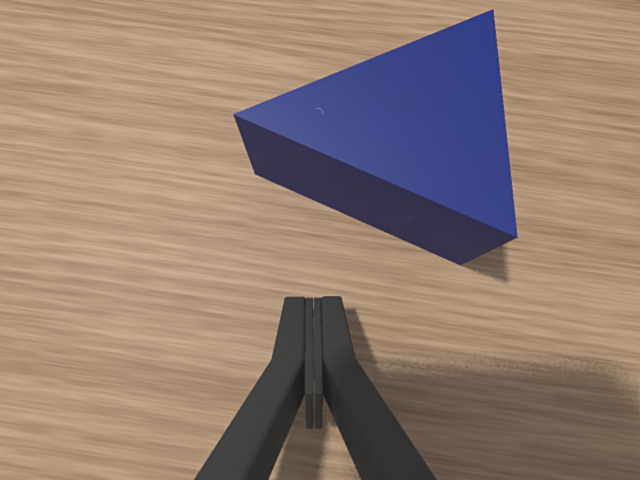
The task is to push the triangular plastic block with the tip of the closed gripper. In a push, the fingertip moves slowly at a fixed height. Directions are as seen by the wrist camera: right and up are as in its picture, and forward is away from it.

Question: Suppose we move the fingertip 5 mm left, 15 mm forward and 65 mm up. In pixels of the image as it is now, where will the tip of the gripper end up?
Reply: (298, 79)

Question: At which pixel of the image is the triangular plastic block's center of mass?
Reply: (399, 149)

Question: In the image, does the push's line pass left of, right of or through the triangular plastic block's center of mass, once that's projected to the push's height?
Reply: Left of it

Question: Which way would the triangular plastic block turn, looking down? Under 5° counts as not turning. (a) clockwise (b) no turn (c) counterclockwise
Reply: a
